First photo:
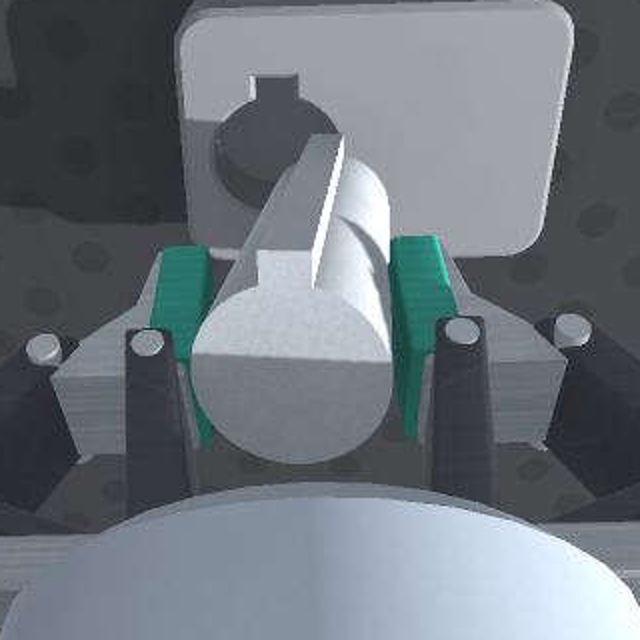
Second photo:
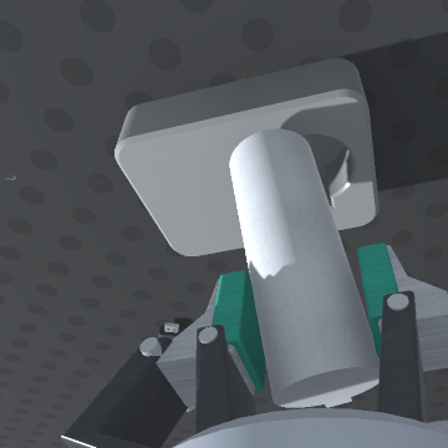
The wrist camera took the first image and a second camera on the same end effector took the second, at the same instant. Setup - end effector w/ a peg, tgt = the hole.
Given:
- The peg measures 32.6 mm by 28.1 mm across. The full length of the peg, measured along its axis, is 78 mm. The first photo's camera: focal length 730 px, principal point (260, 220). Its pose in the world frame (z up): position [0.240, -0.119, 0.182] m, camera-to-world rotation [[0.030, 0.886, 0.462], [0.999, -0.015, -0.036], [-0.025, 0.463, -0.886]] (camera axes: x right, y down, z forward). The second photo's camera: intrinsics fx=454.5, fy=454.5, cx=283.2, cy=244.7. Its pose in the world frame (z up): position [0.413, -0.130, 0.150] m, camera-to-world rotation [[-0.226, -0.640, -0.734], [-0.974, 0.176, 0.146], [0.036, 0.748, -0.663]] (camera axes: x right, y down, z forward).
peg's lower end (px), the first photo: (329, 210)
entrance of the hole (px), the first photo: (276, 158)
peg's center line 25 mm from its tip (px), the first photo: (320, 246)
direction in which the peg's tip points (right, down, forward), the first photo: [0.16, -0.31, 0.94]
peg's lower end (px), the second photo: (270, 161)
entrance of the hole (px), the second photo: (312, 171)
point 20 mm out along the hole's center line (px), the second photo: (316, 210)
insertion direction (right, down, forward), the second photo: [-0.04, -0.75, 0.66]
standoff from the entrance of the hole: 0.5 cm
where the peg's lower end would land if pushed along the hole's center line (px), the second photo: (270, 152)
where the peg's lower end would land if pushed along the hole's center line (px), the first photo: (327, 202)

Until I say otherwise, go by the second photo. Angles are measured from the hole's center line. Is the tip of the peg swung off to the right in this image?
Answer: No.

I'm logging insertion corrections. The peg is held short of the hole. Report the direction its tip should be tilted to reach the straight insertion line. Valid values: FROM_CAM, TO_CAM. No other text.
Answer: FROM_CAM

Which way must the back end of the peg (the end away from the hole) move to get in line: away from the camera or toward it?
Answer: Toward it

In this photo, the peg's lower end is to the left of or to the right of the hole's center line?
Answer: left

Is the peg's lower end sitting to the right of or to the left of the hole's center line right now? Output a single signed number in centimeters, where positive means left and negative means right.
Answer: 1.4

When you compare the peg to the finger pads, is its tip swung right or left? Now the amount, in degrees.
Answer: left, 7°

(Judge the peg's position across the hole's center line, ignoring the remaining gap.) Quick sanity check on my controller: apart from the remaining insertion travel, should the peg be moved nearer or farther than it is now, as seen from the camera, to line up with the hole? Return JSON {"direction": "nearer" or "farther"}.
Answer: {"direction": "farther"}

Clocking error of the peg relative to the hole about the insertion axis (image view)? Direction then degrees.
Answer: CCW 2 deg

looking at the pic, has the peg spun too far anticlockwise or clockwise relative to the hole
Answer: anticlockwise
